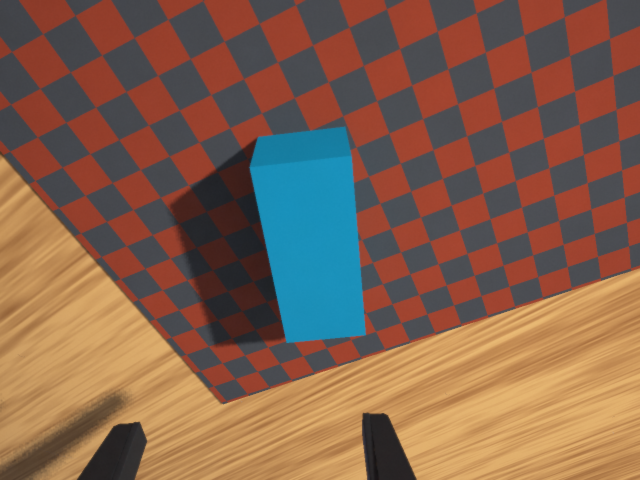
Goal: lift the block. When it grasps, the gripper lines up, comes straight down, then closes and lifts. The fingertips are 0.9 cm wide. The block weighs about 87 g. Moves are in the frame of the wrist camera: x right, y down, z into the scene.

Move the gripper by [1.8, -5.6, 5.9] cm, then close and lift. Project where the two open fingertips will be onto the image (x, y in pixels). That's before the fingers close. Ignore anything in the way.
[240, 242] and [392, 236]

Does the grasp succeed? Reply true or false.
true

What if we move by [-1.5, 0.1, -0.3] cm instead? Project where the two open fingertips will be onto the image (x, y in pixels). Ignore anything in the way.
[89, 438] and [311, 429]

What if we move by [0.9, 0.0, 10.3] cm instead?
[237, 348] and [360, 343]

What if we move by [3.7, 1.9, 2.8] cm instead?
[278, 451] and [458, 444]

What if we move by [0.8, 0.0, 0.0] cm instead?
[172, 430] and [390, 422]

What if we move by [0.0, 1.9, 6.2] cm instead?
[199, 414] and [348, 408]

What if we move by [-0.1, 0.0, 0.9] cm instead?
[152, 418] and [356, 410]
